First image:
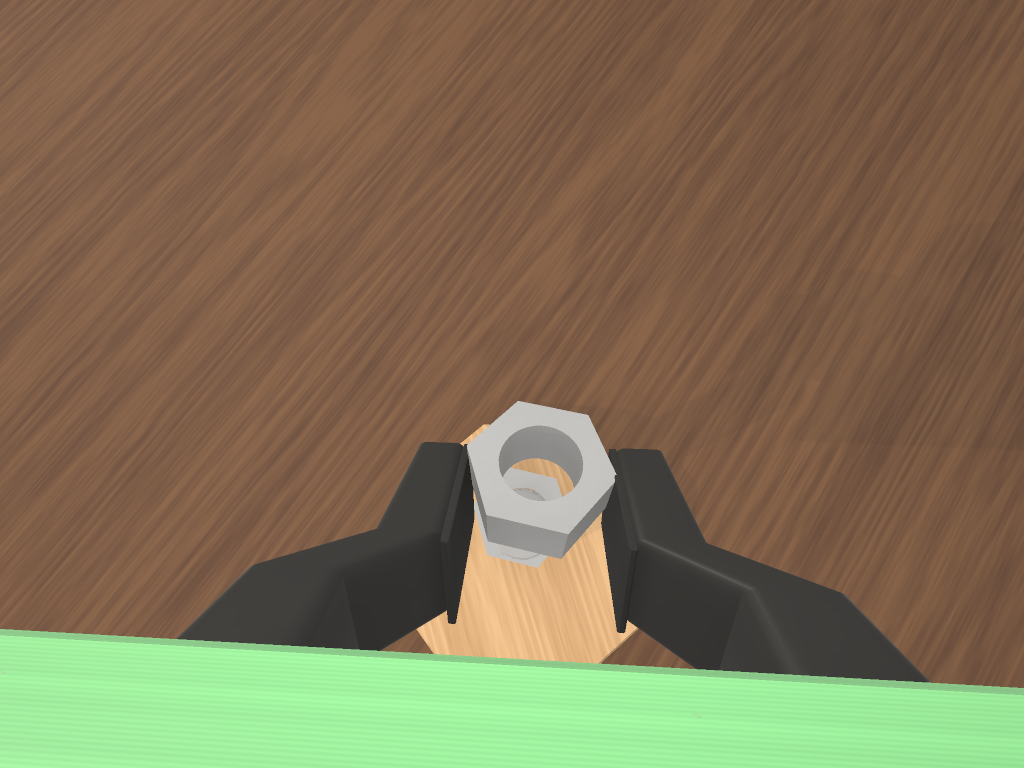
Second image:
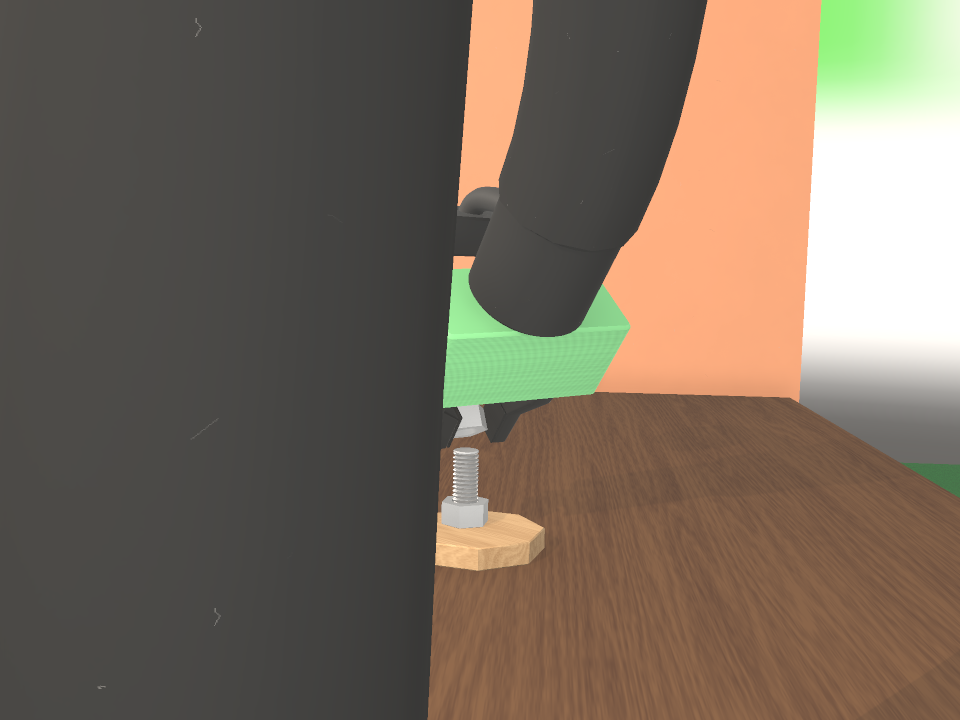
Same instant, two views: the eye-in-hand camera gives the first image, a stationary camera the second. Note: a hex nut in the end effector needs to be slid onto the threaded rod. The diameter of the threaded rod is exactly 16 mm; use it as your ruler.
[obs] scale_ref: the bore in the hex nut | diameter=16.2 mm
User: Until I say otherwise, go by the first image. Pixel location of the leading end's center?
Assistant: [536, 492]
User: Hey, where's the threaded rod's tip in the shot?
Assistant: [522, 524]
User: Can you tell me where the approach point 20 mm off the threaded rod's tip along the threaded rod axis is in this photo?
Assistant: [522, 532]
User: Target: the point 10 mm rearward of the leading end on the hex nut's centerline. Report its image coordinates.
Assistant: [539, 470]
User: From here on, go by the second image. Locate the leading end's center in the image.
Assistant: [464, 432]
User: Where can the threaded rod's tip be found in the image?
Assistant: [466, 449]
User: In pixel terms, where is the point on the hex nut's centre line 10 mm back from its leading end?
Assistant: [462, 416]
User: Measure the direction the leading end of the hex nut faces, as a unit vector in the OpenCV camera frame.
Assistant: [0.18, 0.94, -0.29]
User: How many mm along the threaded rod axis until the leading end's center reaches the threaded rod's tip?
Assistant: 9.2 mm
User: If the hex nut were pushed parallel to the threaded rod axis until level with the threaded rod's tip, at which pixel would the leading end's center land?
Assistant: [464, 447]
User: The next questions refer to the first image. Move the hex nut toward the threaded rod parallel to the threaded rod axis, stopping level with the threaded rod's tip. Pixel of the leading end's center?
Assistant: [535, 491]
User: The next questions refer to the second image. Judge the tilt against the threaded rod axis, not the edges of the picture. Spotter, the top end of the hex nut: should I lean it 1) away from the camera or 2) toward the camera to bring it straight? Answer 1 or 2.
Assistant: 2
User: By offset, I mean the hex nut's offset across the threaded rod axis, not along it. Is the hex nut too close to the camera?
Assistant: No.
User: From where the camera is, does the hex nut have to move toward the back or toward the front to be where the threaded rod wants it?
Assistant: front
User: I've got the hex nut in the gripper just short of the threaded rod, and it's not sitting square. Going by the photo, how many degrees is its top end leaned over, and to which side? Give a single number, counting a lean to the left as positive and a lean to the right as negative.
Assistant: 10.9°
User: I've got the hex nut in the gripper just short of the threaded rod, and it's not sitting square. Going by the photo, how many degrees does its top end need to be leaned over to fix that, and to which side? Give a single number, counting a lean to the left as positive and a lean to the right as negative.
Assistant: -10.9°
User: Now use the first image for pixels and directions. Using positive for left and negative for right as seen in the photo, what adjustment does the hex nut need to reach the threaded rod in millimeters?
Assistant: +3.2 mm
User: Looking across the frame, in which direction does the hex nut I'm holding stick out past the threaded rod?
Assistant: To the right.
